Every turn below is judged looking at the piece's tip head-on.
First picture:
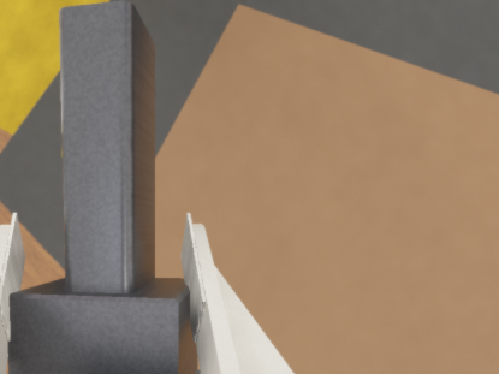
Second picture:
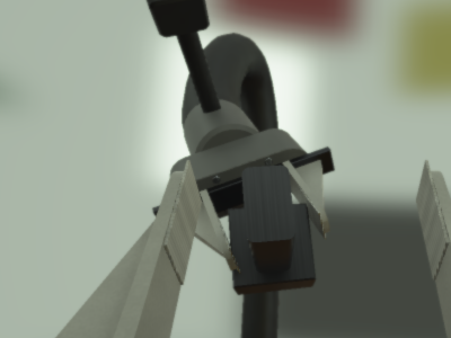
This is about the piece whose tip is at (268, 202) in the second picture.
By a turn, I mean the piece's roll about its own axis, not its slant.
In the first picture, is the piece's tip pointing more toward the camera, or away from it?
Away
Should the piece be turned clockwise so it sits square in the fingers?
No
